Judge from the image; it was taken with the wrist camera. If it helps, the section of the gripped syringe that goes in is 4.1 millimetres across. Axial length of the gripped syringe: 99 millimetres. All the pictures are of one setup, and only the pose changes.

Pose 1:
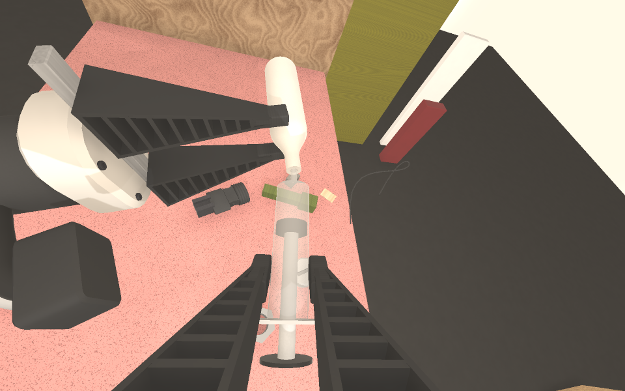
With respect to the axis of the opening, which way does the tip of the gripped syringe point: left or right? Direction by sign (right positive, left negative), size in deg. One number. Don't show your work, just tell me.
+9
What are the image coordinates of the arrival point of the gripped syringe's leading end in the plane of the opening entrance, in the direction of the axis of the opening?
(293, 167)

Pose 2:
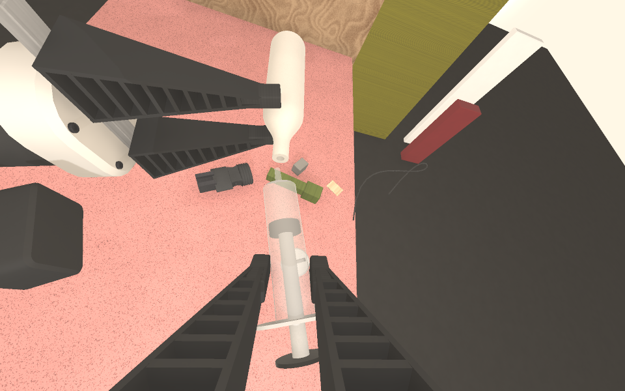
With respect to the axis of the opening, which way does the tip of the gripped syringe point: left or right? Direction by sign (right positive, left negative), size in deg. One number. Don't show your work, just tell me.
-10
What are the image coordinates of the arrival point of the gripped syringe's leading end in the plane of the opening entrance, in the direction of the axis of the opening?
(277, 165)

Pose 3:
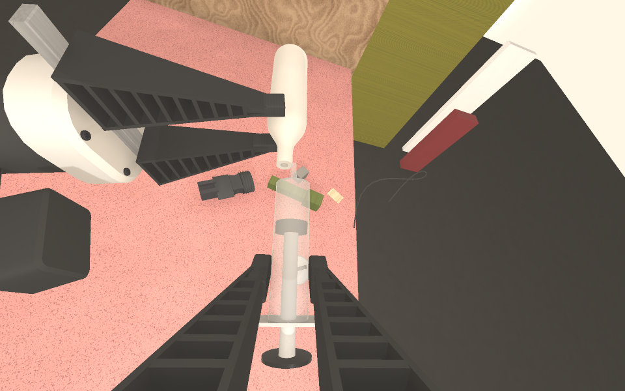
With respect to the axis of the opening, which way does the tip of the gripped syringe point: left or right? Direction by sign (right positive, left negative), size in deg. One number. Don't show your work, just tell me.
-1
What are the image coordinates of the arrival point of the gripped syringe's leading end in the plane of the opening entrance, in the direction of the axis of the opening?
(293, 162)

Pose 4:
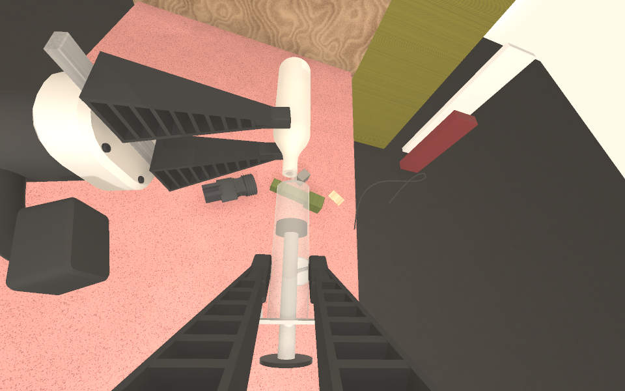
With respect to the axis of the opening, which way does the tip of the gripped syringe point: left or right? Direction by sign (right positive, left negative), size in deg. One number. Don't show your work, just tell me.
0
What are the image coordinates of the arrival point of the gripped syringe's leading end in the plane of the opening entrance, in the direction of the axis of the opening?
(294, 169)

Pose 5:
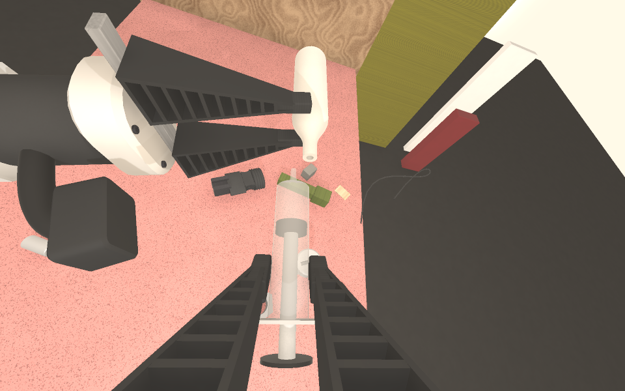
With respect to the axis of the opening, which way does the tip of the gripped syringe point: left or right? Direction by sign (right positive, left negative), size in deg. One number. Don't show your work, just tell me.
0
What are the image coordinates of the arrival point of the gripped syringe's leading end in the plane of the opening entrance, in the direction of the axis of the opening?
(294, 154)

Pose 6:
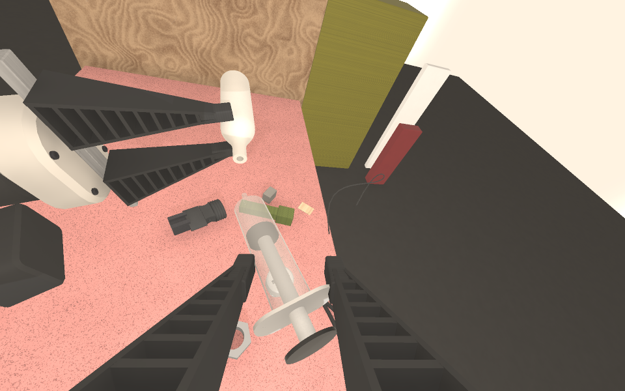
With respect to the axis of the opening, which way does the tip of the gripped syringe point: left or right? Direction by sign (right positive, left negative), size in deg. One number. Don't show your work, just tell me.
-13
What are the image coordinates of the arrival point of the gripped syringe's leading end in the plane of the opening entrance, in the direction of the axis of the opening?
(242, 166)

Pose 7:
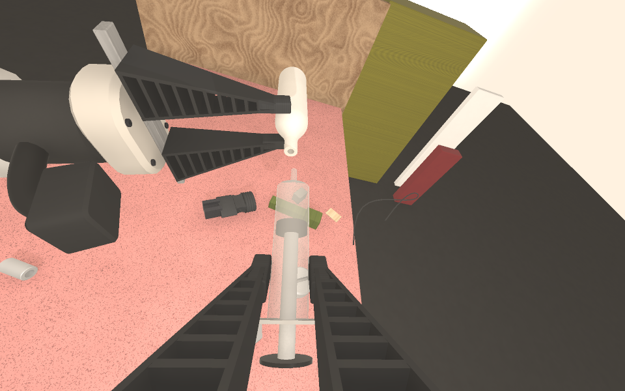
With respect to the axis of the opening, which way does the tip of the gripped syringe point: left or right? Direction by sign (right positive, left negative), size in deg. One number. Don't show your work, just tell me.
+1
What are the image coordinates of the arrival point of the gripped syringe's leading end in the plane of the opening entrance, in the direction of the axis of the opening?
(294, 143)

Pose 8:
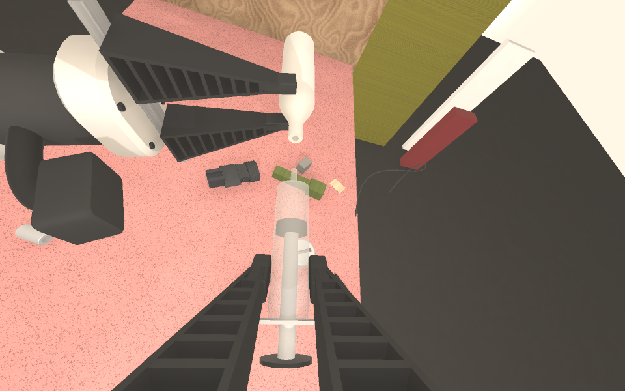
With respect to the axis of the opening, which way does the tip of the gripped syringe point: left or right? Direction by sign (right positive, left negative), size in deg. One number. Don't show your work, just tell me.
0
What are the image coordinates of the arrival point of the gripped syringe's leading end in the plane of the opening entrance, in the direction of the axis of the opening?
(295, 138)
